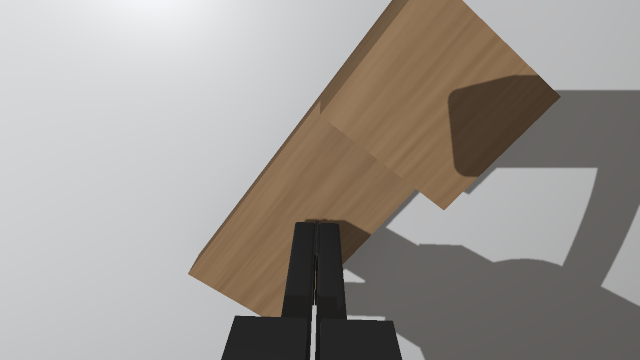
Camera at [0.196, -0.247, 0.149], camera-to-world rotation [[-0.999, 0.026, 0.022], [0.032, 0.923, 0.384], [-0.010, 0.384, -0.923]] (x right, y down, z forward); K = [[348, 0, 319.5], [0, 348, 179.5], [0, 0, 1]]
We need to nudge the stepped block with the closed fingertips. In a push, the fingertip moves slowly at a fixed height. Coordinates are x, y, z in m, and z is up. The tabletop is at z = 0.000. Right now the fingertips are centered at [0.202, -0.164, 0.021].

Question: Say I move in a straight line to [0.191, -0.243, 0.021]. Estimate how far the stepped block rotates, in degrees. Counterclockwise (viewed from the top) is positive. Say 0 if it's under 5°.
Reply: -14
